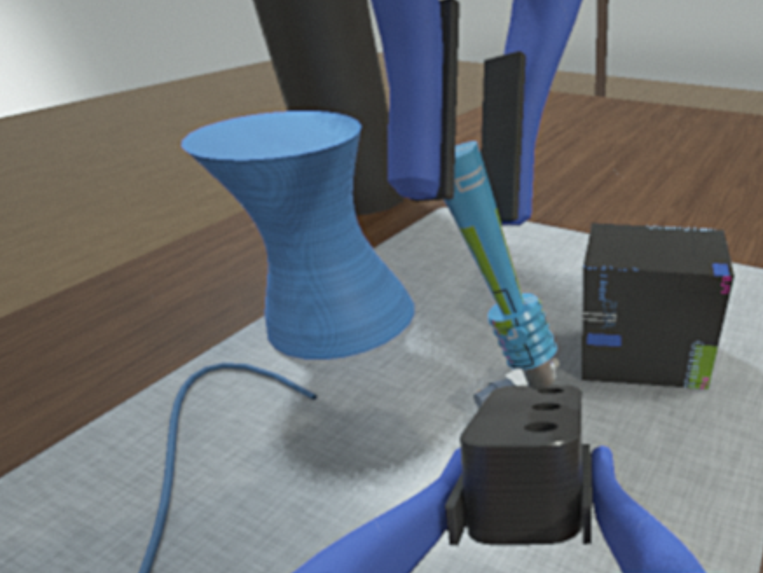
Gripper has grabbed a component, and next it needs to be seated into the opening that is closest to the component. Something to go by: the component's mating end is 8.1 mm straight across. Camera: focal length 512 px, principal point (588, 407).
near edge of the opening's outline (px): (546, 410)
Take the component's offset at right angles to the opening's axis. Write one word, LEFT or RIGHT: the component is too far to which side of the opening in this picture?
LEFT
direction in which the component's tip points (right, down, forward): [0.26, 0.76, 0.60]
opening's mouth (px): (546, 406)
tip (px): (542, 380)
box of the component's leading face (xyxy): [528, 372, 555, 389]
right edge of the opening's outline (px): (561, 406)
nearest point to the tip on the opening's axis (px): (545, 381)
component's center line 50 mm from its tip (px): (469, 196)
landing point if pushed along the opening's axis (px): (542, 405)
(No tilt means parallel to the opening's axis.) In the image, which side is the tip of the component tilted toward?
Right
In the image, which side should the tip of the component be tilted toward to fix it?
Left
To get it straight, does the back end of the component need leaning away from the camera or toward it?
Away from the camera
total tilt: 26°
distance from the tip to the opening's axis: 1.8 mm
